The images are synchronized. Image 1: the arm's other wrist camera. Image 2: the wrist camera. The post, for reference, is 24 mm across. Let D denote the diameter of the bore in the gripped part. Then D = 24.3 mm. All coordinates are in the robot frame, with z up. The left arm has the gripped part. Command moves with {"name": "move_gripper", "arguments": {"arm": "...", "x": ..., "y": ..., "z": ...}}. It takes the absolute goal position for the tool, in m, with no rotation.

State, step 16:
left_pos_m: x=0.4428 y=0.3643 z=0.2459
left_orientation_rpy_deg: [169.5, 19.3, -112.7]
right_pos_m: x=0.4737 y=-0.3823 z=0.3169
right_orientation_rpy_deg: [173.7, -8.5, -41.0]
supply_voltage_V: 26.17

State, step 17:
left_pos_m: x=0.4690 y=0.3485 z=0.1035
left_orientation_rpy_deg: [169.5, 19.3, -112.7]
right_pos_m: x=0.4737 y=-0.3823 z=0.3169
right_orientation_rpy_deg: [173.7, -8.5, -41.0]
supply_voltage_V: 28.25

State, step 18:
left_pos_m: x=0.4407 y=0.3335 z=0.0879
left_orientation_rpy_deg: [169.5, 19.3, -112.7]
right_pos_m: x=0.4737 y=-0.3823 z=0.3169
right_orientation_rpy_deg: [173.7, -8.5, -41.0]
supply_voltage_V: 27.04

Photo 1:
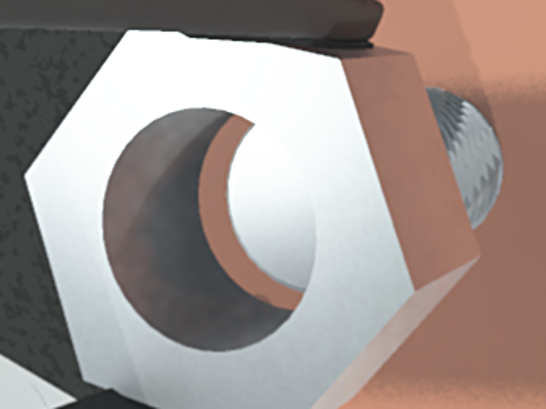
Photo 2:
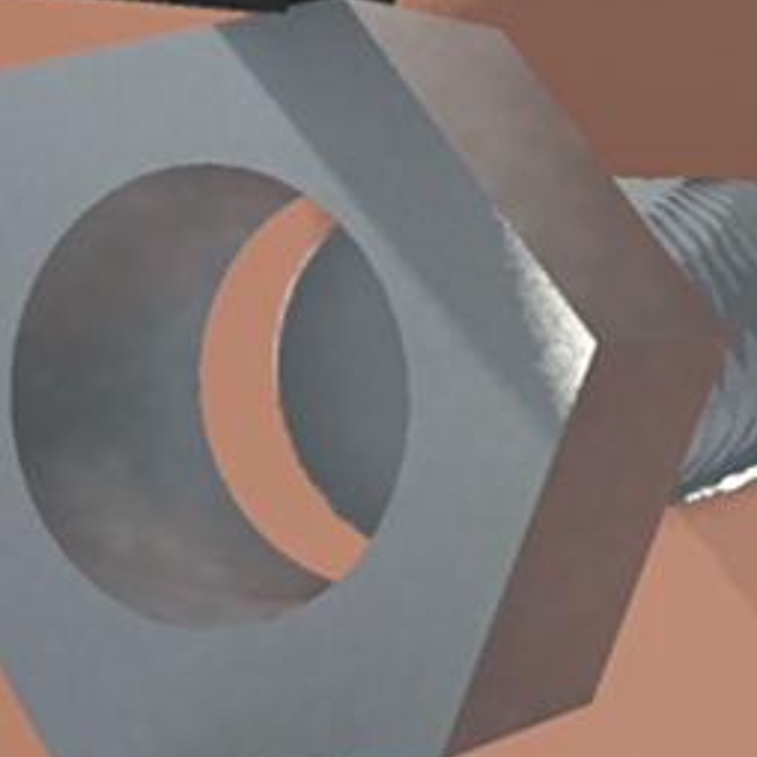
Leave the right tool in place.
{"name": "move_gripper", "arguments": {"arm": "right", "x": 0.4737, "y": -0.3823, "z": 0.3169}}
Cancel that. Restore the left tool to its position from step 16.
{"name": "move_gripper", "arguments": {"arm": "left", "x": 0.4428, "y": 0.3643, "z": 0.2459}}
